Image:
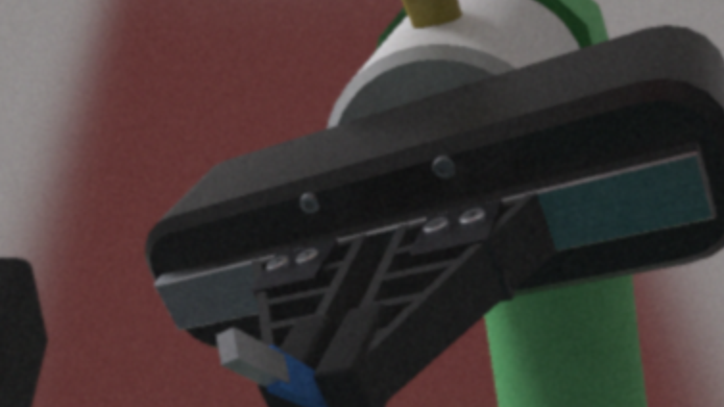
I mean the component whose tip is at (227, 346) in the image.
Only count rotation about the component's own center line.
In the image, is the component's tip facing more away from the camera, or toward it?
Toward

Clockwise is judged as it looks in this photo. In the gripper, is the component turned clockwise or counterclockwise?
Counterclockwise

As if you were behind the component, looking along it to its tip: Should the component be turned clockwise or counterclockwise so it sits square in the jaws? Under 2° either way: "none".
Counterclockwise

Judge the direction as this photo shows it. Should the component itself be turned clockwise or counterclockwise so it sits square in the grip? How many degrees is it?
Clockwise, 13°

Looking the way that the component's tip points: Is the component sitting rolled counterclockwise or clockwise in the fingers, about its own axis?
Clockwise
